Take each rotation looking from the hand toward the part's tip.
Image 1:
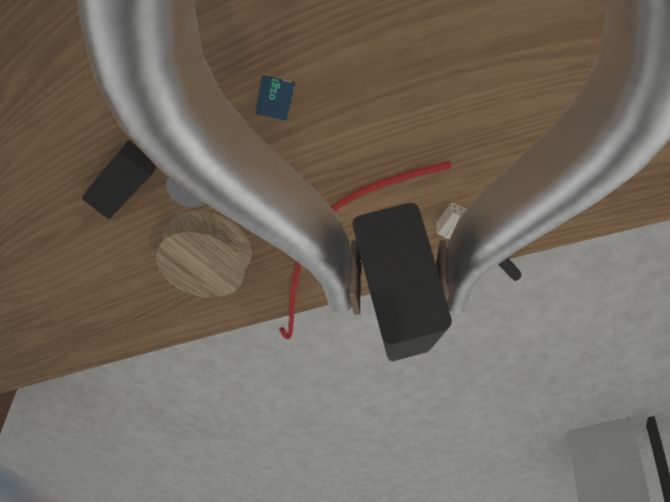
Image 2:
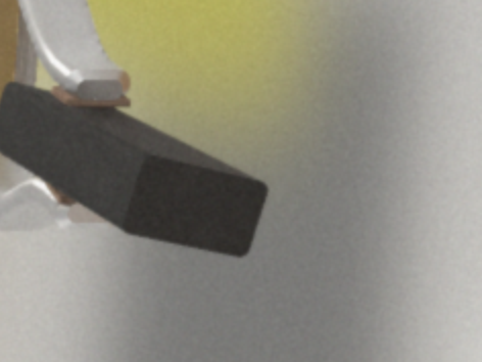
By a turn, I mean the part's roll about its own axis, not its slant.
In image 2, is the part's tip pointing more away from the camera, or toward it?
toward

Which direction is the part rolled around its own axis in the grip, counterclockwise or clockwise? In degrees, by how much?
counterclockwise, 15°

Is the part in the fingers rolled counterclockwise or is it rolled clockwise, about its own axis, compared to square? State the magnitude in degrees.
counterclockwise, 15°
